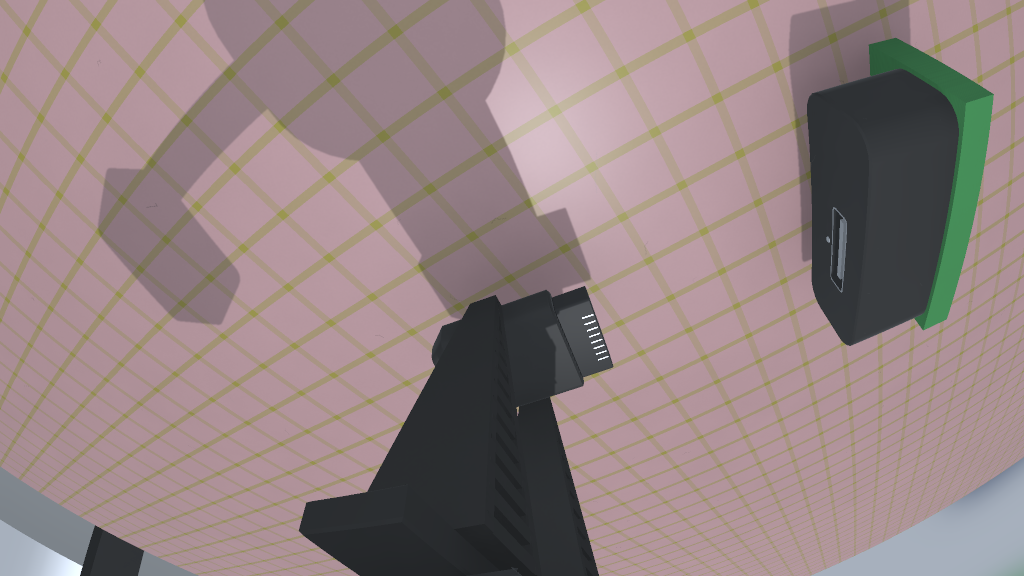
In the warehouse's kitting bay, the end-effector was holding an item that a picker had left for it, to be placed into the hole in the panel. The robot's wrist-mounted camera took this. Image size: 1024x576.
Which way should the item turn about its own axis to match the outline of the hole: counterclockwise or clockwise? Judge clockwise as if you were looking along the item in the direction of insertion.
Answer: clockwise
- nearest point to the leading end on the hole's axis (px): (602, 335)
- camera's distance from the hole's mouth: 18.2 cm
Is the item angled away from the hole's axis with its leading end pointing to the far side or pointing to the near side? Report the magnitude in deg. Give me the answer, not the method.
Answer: far side, 2°
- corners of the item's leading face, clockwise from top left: (584, 284), (609, 353), (614, 368), (589, 298)
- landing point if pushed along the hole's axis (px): (835, 244)
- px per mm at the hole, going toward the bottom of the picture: 3.1
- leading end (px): (600, 328)
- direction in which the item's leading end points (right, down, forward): [0.93, -0.33, -0.15]
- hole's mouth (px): (838, 251)
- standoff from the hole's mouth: 83.1 mm
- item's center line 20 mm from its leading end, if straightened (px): (541, 347)
